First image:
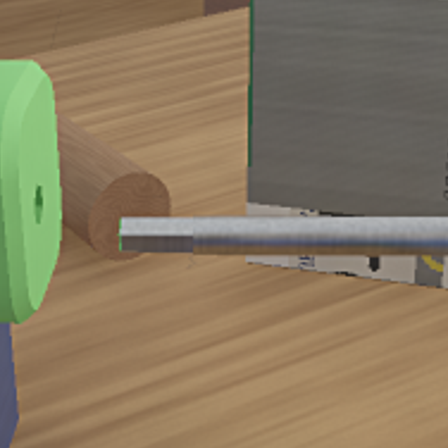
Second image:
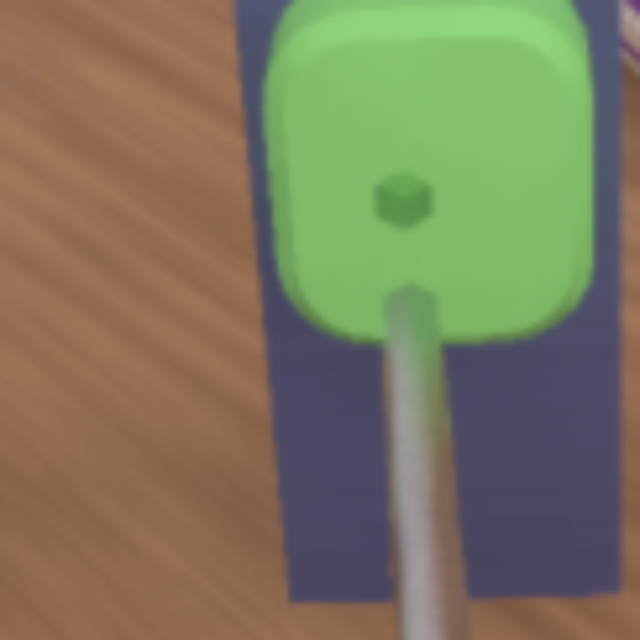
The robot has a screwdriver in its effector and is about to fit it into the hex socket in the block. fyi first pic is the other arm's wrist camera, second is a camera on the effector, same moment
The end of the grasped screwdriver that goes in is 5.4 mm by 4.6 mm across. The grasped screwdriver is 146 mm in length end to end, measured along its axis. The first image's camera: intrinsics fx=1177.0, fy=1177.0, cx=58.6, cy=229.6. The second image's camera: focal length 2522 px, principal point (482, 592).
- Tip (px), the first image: (119, 235)
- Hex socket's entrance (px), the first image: (38, 204)
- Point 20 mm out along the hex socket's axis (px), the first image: (185, 208)
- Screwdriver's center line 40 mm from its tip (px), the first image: (420, 236)
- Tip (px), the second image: (410, 307)
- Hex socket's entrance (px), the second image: (402, 200)
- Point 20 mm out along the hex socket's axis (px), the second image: (396, 311)
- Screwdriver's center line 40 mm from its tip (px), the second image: (428, 572)
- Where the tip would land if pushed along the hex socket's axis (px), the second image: (412, 248)
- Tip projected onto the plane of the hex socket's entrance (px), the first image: (41, 233)
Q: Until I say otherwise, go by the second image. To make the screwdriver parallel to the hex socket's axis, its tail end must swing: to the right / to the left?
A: Left
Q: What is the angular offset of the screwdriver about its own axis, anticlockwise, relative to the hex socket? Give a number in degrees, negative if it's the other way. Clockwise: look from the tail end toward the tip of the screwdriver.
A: -2
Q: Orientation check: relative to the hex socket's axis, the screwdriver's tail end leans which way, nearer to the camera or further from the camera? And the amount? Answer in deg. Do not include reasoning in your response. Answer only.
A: 0°
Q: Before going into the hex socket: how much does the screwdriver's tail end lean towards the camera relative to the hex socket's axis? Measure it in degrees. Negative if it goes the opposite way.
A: 0
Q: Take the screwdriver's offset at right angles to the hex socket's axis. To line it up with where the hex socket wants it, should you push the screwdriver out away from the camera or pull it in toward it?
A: Pull in
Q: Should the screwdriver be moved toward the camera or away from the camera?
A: toward the camera
